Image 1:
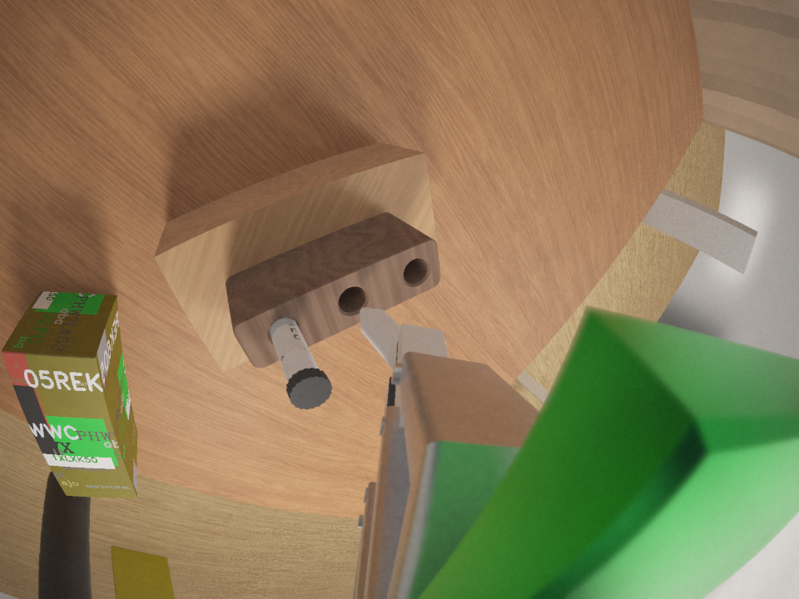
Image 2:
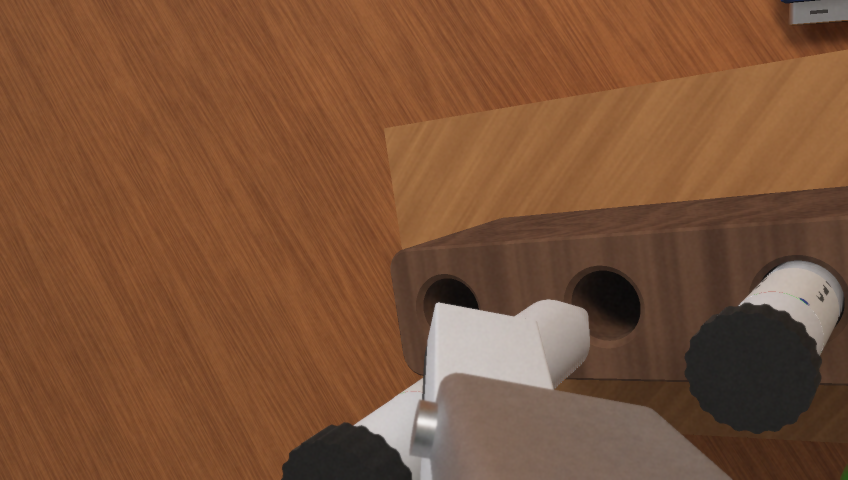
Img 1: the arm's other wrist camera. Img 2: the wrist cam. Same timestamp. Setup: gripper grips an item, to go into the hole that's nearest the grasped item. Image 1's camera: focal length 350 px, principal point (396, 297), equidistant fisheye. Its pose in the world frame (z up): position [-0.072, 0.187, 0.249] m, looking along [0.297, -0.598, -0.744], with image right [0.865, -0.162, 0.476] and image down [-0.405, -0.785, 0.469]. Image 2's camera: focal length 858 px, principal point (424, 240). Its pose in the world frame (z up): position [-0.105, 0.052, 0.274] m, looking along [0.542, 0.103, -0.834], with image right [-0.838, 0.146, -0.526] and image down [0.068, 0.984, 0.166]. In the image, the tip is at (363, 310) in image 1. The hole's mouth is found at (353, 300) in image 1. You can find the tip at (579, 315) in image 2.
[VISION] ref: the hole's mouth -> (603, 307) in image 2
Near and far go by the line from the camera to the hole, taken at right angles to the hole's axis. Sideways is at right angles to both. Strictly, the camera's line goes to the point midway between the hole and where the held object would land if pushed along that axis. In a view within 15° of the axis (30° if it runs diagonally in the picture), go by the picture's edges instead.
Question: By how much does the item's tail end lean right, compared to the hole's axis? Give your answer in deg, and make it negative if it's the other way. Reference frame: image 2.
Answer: 0
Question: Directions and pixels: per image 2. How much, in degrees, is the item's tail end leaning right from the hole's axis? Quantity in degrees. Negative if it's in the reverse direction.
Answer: 0
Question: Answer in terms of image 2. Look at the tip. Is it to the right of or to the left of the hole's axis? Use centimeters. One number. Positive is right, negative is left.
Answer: -0.12
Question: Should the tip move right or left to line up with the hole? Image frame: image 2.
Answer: right
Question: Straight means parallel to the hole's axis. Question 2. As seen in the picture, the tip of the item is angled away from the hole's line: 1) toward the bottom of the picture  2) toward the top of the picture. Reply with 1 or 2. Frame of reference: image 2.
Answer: 2
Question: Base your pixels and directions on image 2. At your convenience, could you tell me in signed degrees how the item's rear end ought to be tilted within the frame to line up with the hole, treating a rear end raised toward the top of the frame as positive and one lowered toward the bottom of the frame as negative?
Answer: +4°
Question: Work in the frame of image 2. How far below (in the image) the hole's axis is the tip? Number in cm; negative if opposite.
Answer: -0.04
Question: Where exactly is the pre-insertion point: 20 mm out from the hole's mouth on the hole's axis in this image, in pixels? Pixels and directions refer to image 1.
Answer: (370, 322)
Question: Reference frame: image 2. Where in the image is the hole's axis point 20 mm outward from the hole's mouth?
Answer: (564, 332)
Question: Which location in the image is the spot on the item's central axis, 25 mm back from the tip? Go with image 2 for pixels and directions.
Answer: (523, 360)
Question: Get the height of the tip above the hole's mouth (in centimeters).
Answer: 0.95
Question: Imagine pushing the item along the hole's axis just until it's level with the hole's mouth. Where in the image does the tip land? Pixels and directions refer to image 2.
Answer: (597, 304)
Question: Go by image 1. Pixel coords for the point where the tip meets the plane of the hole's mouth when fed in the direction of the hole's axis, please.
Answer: (355, 300)
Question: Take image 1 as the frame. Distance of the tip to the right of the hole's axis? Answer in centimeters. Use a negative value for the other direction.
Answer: 0.09
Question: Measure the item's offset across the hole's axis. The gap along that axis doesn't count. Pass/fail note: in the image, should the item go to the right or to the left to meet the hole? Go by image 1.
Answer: To the left
